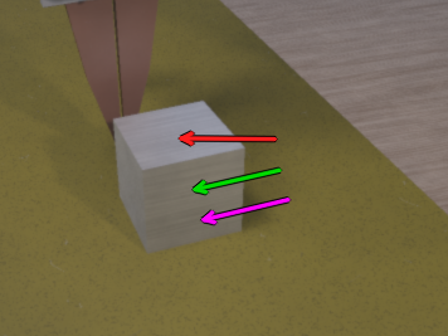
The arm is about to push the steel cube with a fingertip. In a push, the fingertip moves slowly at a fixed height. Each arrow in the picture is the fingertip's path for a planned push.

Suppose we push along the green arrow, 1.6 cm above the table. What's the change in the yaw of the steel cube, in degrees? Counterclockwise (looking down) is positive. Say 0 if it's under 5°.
0
